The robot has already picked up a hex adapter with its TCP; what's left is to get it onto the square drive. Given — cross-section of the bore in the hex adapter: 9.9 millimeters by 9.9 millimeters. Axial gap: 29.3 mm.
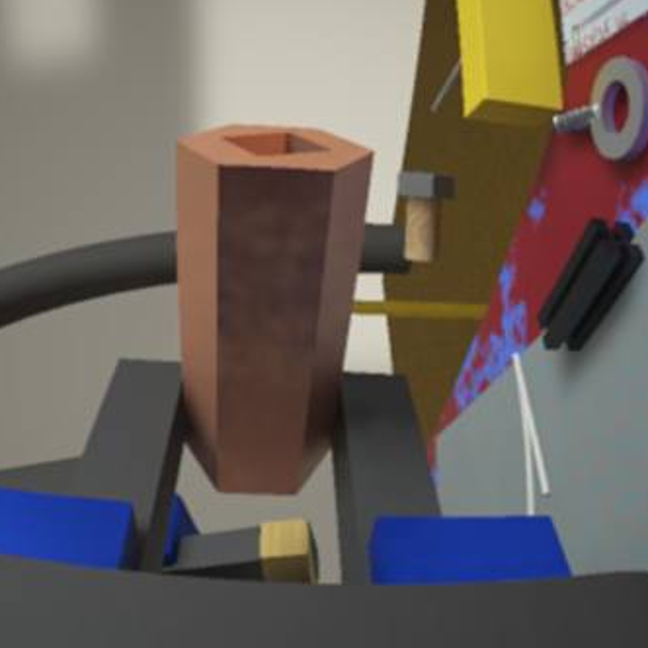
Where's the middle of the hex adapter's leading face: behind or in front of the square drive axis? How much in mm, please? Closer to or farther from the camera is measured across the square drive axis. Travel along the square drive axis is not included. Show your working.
Leading end at x=257, y=448, square drive at x=283, y=537
Gap along the axis ≈ 29.3 mm
Pushed straight on, it lands at x=282, y=560
Its miss has a component of 22.3 px toward the viewer
Scale that way ≈ 3.76 px/mm
Offset = 22.3 / 3.76 = 5.9 mm
=> in front, 5.9 mm

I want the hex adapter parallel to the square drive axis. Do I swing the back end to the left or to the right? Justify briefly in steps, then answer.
Leading end at x=257, y=448
30 mm back along its center line: x=267, y=283
If it were straight, that would be at x=222, y=277
The difference has a component of 42.2 px to the right
At about 7.53 px/mm, that's 42.2 / 7.53 = 5.6 mm
Its back end leans asin(5.6 / 30) = 11° that way, so its leading end points to the left
=> left

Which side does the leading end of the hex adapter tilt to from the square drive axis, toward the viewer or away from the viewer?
away

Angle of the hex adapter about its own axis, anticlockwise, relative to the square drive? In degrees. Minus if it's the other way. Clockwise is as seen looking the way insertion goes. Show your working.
Across its leading end, its midline runs from x=201, y=468 to x=310, y=429
Matched to the square drive, that would run from x=195, y=444 to x=320, y=451
So it's rolled about 31° anticlockwise
=> 31

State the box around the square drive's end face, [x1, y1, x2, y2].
[259, 518, 307, 557]

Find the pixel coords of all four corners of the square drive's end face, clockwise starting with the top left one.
x=261, y=522, x=306, y=518, x=307, y=553, x=259, y=557

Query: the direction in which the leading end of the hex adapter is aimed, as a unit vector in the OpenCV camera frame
[-0.05, 0.81, 0.59]

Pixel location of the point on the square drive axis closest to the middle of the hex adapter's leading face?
x=261, y=425
